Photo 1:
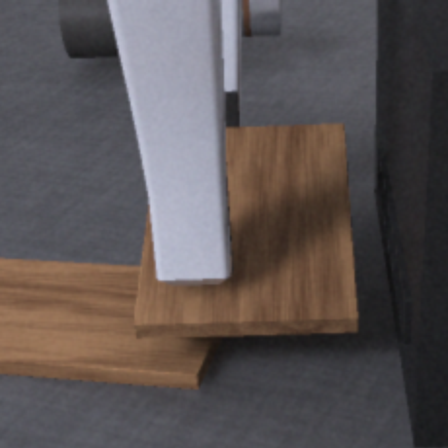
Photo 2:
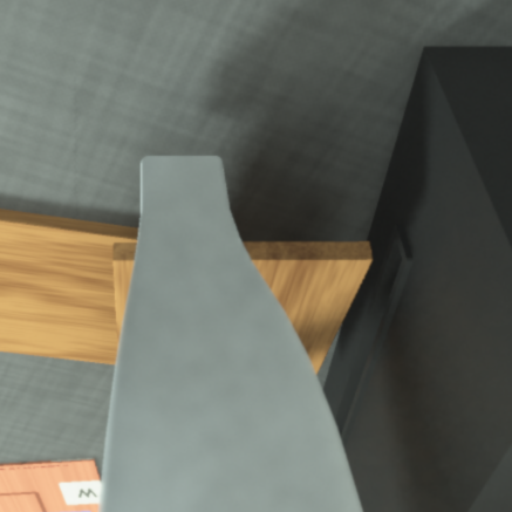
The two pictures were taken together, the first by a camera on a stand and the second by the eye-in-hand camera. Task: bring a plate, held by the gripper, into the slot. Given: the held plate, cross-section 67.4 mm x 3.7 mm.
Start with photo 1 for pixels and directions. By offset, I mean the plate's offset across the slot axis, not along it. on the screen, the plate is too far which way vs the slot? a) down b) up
b

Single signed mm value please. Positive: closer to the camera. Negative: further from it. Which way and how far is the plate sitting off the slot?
-7.7

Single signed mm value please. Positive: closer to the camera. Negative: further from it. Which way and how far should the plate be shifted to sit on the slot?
7.7

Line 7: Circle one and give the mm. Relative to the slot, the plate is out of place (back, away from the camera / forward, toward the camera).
Back, away from the camera, 7.7 mm
